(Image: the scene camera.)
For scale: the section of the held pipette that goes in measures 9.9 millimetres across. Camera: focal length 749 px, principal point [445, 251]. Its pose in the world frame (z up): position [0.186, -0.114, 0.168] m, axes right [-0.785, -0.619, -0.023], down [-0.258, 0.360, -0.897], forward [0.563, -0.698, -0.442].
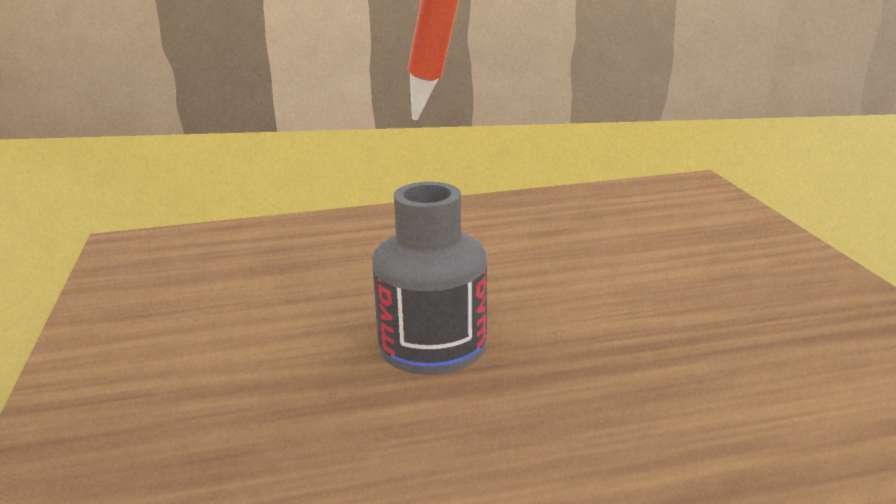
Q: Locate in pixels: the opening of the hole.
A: [427, 193]
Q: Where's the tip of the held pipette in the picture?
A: [414, 118]
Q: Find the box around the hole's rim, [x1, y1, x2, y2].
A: [403, 184, 451, 202]
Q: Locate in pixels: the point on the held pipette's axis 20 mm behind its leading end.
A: [426, 64]
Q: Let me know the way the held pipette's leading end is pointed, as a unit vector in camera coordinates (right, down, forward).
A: [-0.21, 0.81, 0.54]
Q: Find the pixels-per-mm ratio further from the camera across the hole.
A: 1.0
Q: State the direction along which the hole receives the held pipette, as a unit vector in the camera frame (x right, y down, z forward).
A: [0.02, 0.90, 0.44]
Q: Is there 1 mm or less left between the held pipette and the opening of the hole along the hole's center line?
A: no
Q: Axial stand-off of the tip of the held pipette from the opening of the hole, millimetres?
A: 28.6 mm
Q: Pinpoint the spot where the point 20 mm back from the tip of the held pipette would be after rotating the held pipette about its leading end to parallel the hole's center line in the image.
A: [412, 61]
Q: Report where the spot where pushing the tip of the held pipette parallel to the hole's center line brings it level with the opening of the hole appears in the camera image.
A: [418, 194]
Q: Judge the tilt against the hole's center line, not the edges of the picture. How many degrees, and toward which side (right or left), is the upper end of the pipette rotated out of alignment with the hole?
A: 13° to the right
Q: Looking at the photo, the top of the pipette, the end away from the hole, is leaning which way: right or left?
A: right
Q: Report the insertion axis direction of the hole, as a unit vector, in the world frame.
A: [0.00, 0.00, -1.00]
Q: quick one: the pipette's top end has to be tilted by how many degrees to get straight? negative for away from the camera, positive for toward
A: -8°
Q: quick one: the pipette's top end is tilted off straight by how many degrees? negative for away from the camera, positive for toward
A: +8°
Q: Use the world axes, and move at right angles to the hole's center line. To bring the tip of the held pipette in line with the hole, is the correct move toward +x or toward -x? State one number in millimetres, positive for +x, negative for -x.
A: -1.9
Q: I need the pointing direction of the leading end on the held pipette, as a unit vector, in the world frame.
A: [0.27, 0.04, -0.96]
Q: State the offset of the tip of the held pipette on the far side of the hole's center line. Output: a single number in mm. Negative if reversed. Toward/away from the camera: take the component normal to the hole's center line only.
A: -1.0
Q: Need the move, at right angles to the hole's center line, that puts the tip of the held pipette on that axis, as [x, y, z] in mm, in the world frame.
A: [-1.9, -3.0, 0.0]
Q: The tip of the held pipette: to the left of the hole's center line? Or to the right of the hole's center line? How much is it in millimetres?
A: left, 3.4 mm
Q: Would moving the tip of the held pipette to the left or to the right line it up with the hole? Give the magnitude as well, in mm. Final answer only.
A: right, 3.4 mm
